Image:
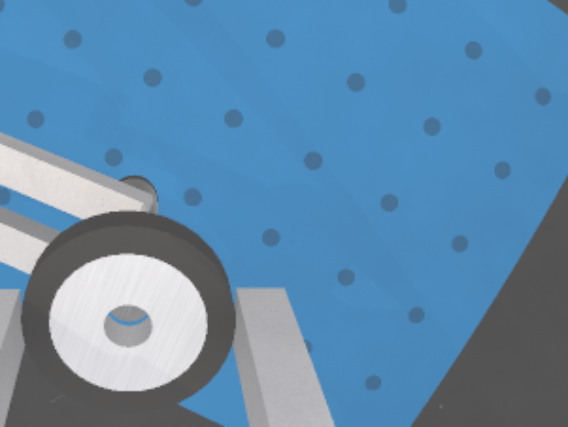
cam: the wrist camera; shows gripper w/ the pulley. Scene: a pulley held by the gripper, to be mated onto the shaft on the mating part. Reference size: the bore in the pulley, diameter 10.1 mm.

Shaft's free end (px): [129, 301]
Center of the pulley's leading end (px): [129, 305]
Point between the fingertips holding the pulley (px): [128, 314]
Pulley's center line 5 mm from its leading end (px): [128, 316]
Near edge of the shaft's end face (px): [130, 280]
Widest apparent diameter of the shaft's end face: 44 px
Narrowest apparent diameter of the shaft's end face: 41 px
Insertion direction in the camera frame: [-0.06, -0.36, 0.93]
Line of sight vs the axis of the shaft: 21.8°
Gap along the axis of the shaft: 2.5 mm
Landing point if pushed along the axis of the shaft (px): [129, 301]
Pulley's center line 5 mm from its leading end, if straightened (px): [128, 314]
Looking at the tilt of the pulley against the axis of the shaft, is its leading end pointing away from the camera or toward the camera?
Toward
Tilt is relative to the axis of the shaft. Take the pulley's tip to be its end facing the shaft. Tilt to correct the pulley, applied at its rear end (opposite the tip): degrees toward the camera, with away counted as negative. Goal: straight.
6.3°
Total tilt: 6.3°
